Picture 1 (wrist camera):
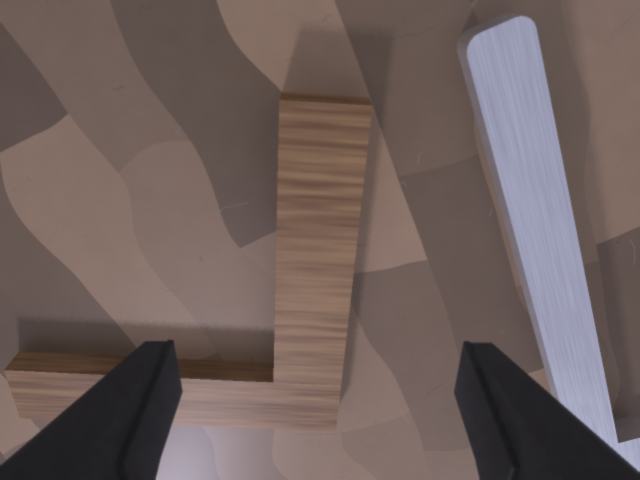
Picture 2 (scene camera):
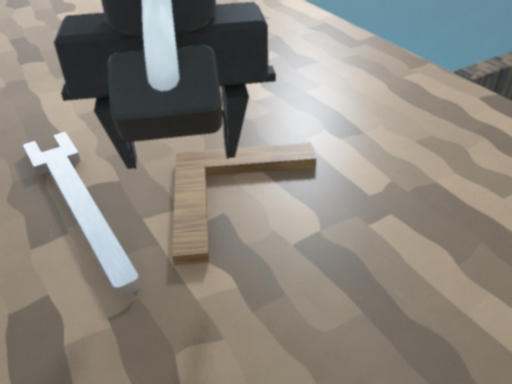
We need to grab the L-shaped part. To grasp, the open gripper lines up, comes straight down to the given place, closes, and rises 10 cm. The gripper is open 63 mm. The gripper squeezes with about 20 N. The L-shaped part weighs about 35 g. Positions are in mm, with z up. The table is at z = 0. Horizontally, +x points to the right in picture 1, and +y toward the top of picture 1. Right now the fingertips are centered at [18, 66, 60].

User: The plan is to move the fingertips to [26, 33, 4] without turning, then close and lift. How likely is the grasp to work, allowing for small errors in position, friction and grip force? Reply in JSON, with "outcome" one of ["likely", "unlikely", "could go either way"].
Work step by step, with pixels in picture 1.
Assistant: Open fingertips: [254, 325] and [429, 326]
Their height above the table: 4 mm
Way in: clear.
The fingers overlap it by 6 mm from their tips.
Width at the pads: 25 mm
Once gripped, the pads press on it head-on.
Weight: about 35 g
Center of mass: [236, 336], 27 mm horizontally from the middle of where it's gripped
The pads can hold that.
Answer: {"outcome": "likely"}

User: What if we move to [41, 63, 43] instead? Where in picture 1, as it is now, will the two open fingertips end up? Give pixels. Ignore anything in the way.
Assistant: [288, 329] and [531, 330]

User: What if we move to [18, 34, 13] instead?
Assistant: [226, 340] and [411, 341]

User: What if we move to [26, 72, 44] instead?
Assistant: [225, 302] and [478, 303]

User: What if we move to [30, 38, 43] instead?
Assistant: [251, 396] and [472, 397]

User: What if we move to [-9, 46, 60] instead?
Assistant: [81, 425] and [338, 426]

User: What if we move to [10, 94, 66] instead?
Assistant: [106, 275] and [444, 276]

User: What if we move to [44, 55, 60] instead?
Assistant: [295, 401] and [561, 403]
